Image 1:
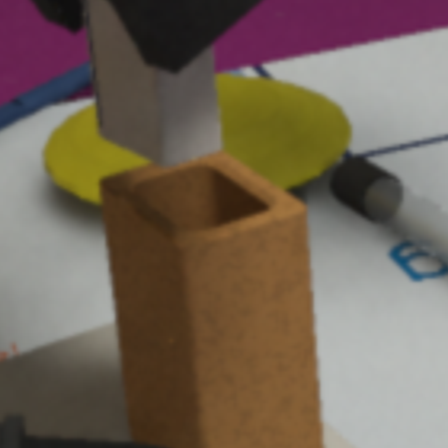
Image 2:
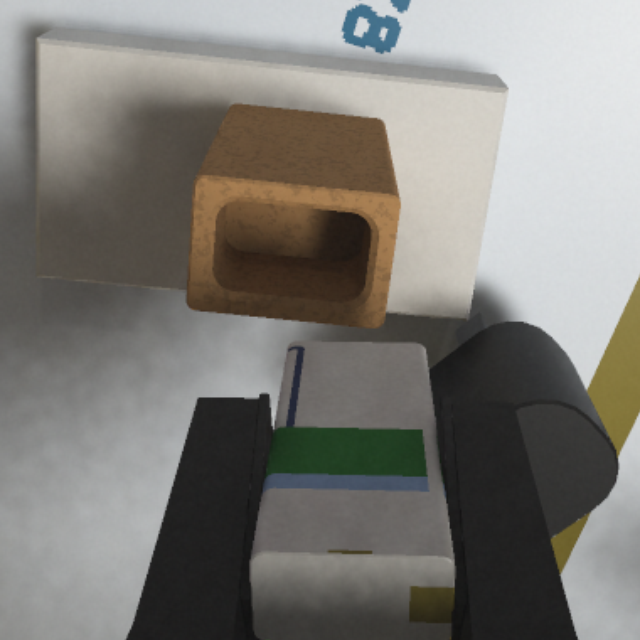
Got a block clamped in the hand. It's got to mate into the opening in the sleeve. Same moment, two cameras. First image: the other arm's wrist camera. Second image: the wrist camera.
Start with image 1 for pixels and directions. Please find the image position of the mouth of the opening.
(199, 191)

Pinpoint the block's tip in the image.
(159, 142)

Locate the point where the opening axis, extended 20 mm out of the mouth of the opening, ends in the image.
(185, 57)

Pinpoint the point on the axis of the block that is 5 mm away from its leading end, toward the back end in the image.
(155, 105)

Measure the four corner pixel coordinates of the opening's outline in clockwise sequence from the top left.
(124, 179), (205, 155), (277, 204), (192, 231)

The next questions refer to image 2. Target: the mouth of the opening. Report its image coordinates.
(291, 255)

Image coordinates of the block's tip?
(356, 375)

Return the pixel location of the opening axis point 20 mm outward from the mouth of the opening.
(283, 320)

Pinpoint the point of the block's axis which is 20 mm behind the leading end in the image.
(354, 466)

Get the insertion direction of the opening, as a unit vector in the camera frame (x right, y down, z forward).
[0.02, -0.35, 0.94]

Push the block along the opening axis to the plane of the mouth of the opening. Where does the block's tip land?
(354, 327)

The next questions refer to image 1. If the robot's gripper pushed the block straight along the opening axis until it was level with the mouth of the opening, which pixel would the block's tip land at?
(169, 236)

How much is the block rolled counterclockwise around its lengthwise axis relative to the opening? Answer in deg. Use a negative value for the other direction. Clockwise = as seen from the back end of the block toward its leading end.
+6

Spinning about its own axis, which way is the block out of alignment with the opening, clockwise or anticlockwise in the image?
It's out anticlockwise.

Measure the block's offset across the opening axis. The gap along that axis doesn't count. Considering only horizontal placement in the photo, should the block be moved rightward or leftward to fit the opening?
It should be moved rightward.

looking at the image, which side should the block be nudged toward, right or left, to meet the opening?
right

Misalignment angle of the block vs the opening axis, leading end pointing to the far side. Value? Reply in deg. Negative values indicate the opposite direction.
-2

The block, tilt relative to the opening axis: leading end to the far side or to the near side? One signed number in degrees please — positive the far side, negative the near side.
-2

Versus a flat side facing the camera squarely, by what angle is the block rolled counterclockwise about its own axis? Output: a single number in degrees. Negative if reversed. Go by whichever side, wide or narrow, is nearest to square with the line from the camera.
+31

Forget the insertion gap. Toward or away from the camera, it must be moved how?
Away from the camera
